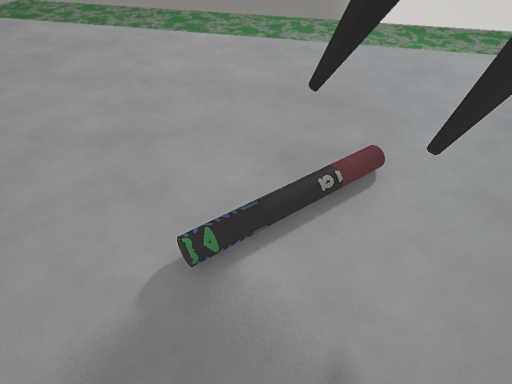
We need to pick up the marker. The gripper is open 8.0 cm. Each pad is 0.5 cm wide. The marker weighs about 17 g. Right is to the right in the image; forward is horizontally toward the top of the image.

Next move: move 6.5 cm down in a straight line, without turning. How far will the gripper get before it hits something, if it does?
About 4.7 cm
